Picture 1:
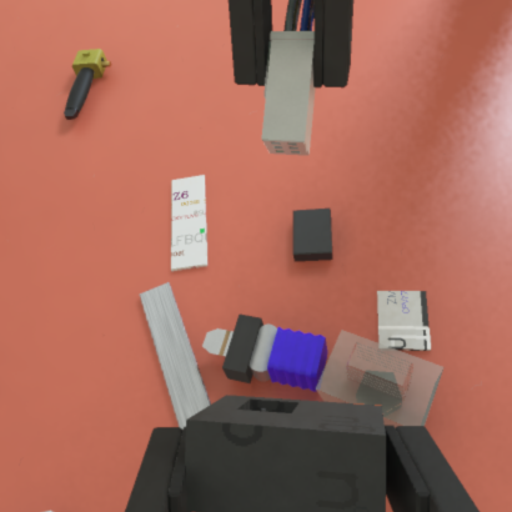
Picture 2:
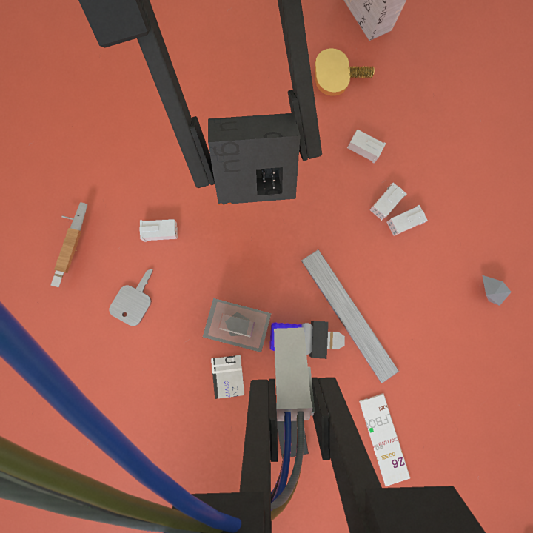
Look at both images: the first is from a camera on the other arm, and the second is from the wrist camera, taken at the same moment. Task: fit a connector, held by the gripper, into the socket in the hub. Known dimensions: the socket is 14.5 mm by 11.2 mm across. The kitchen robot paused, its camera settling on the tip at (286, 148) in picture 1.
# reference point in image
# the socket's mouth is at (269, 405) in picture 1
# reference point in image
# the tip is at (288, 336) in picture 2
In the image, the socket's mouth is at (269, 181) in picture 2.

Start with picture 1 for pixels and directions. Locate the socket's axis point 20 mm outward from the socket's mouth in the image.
(271, 310)
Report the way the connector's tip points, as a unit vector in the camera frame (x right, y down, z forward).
[-0.10, 0.99, -0.11]
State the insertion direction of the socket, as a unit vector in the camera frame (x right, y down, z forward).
[-0.03, 0.99, -0.13]
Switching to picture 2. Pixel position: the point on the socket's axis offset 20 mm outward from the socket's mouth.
(274, 215)
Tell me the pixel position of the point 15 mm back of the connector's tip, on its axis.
(291, 375)
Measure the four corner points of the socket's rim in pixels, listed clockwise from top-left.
(256, 169), (282, 167), (282, 193), (257, 195)
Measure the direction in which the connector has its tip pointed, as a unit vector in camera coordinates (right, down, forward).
[-0.02, -0.81, 0.59]
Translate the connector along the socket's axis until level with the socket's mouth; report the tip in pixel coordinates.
(271, 218)
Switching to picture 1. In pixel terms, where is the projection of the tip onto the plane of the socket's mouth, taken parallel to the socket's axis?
(281, 391)
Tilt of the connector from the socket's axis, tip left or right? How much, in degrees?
4.2 degrees left
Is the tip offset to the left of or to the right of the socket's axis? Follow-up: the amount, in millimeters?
3 mm right
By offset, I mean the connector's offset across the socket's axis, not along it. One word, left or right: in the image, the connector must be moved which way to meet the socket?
left
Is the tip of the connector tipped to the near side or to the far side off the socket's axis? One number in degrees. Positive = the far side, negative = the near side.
0.7
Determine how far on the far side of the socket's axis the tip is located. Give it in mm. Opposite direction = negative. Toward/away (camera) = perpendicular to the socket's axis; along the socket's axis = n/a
22
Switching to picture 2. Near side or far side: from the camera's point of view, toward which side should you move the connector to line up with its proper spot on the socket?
Near side
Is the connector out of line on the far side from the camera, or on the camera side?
On the far side from the camera, 22 mm.
